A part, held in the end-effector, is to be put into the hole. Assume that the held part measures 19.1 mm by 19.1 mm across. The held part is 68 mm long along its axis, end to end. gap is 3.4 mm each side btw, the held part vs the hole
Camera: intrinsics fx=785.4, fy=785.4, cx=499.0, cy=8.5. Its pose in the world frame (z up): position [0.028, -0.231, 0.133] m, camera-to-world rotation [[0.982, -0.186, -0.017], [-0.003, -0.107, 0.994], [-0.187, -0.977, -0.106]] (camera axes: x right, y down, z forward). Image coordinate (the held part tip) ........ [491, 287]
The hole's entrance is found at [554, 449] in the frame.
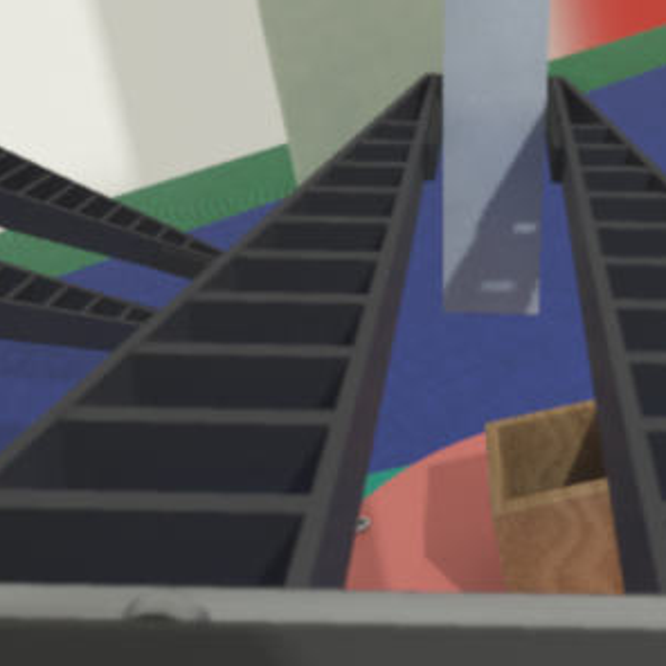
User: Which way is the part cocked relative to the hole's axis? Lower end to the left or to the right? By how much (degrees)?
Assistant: 11.2° left
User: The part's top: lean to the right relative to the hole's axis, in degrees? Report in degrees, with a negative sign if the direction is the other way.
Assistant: 11.2
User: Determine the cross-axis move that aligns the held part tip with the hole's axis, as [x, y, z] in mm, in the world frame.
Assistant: [5.7, 14.4, 0.0]
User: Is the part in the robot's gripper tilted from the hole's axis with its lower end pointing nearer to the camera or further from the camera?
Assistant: further
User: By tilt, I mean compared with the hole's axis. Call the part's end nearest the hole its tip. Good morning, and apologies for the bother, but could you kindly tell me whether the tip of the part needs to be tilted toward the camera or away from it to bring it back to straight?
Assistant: Toward
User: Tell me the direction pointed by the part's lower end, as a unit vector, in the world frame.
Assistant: [-0.21, 0.14, -0.97]
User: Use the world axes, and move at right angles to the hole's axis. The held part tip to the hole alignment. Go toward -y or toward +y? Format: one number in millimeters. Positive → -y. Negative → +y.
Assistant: -14.4
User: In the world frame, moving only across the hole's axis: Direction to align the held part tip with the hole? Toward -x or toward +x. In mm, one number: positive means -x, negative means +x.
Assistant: -5.7
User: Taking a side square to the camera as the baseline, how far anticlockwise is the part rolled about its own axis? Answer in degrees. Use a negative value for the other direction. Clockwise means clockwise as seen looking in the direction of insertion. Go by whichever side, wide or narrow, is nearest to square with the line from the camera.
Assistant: 0.0
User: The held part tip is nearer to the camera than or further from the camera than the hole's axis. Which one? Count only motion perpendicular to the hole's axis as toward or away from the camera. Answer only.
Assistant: nearer
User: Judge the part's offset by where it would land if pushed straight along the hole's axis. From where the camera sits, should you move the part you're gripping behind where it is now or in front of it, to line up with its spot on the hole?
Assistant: Behind
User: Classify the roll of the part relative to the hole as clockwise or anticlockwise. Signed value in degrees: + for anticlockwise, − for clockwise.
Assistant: -4.6
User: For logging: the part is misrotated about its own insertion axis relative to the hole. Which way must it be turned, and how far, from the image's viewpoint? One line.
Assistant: counterclockwise 4.6 degrees
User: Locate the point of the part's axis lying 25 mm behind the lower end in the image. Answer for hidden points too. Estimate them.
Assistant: [493, 179]
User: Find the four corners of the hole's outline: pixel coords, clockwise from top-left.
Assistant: [497, 427], [597, 405], [619, 475], [504, 501]
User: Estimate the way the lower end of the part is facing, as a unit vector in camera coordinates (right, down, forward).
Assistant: [-0.02, 0.97, 0.24]
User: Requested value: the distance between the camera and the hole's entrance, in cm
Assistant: 21.3 cm
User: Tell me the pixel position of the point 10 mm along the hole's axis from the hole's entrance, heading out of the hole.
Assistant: [546, 410]
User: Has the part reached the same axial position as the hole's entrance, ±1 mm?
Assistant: no
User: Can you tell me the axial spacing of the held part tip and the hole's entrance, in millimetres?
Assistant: 49.0
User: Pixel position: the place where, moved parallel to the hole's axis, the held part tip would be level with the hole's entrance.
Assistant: [533, 498]
